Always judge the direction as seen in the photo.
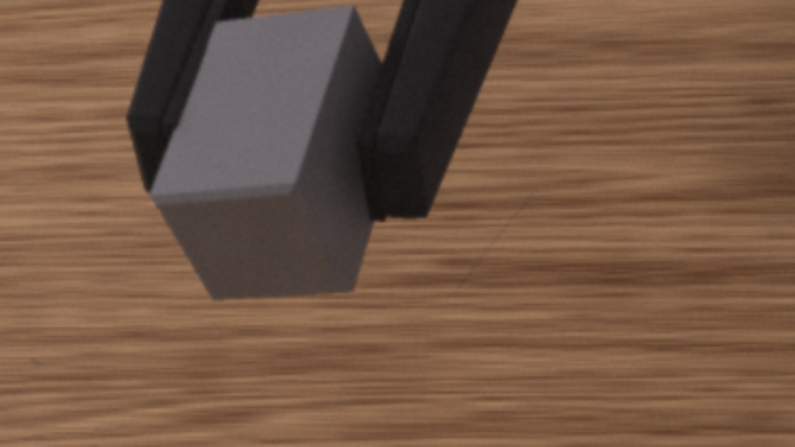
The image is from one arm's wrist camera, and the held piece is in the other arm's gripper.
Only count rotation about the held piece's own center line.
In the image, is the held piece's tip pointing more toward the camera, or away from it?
toward
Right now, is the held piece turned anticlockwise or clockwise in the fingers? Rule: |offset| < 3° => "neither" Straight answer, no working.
anticlockwise
